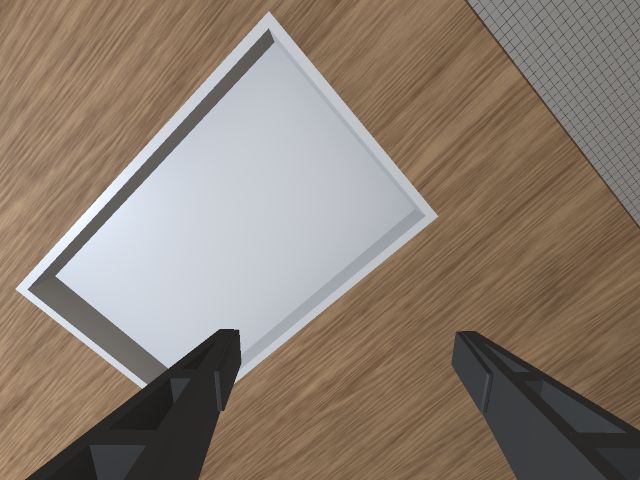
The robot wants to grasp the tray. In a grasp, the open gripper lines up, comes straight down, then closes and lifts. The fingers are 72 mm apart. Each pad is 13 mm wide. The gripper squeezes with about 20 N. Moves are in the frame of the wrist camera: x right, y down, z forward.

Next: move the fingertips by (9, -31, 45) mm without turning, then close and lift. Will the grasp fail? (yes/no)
no
